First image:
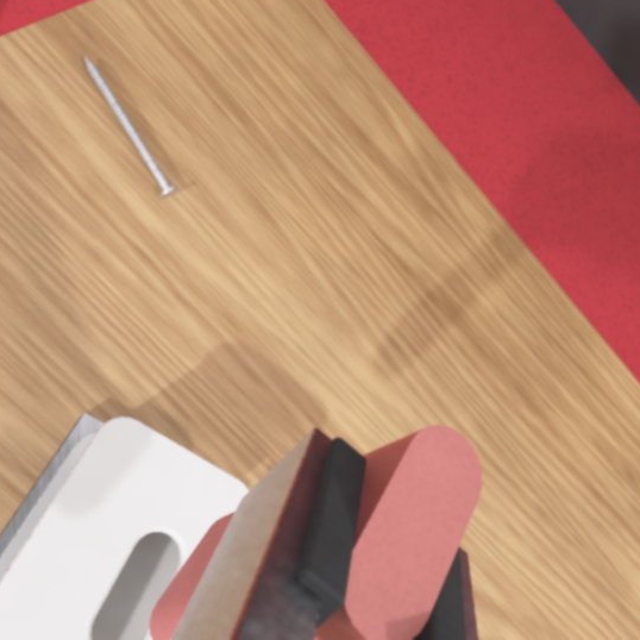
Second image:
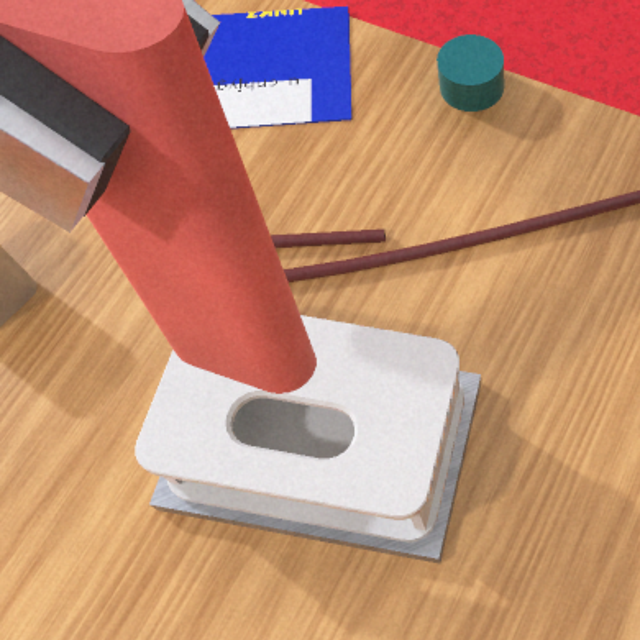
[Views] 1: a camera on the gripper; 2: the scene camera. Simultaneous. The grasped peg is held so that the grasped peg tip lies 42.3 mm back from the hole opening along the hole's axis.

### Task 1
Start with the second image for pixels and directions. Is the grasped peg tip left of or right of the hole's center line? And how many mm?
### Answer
0 mm
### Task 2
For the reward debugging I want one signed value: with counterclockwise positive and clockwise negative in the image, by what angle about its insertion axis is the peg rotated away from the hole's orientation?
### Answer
-10°
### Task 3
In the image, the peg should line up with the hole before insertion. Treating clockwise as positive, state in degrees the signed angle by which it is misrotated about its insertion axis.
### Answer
+10°
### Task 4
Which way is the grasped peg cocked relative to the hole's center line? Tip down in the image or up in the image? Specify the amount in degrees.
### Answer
Down, 5 deg
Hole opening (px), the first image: (140, 591)
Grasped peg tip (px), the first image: (208, 581)
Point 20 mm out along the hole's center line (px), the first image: (169, 587)
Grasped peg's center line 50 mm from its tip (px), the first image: (306, 555)
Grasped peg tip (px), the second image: (244, 351)
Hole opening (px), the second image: (291, 425)
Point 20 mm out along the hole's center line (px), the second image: (271, 393)
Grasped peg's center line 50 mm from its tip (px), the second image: (161, 189)
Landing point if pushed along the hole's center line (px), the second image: (291, 425)
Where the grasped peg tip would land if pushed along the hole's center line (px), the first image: (141, 591)
